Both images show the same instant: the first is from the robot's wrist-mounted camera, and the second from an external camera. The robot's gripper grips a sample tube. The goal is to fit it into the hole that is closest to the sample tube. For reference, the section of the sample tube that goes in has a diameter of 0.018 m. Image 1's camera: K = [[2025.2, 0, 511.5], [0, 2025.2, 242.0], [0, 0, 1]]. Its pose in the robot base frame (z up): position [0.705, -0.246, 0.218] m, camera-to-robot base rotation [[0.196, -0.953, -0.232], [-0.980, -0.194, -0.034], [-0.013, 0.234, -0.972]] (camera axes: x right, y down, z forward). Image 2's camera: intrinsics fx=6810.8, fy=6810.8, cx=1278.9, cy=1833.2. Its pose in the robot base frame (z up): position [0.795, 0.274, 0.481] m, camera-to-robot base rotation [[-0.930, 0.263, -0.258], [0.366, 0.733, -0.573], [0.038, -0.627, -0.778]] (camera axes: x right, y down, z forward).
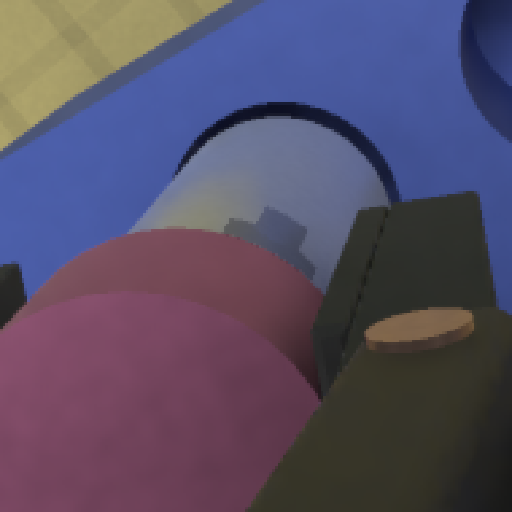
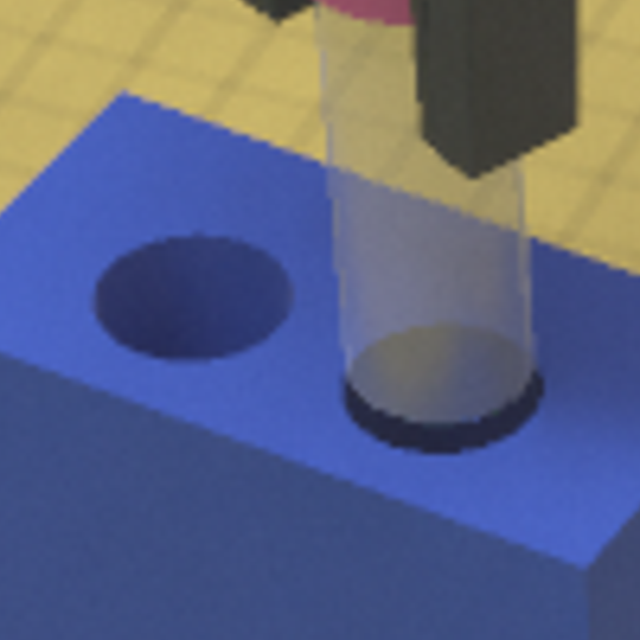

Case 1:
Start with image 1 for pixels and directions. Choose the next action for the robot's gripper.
It's lined up and straight, so guide it straight in.
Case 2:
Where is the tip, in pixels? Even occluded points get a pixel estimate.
[282, 224]
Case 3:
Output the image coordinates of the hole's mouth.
[284, 218]
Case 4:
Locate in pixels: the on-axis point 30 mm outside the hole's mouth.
[230, 316]
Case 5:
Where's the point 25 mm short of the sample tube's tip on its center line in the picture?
[238, 305]
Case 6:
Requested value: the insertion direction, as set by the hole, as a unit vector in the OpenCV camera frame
[0.01, -0.23, 0.97]
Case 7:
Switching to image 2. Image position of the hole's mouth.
[442, 388]
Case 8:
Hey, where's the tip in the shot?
[440, 370]
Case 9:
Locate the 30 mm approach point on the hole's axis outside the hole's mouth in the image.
[423, 132]
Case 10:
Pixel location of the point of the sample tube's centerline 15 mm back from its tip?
[431, 243]
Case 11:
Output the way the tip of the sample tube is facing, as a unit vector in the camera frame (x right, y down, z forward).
[-0.04, 0.63, 0.78]
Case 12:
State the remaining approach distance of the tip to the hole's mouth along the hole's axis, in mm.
2 mm
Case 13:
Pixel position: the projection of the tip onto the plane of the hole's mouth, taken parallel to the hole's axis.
[441, 388]
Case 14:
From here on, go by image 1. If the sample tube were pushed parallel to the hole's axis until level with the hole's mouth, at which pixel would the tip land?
[285, 218]
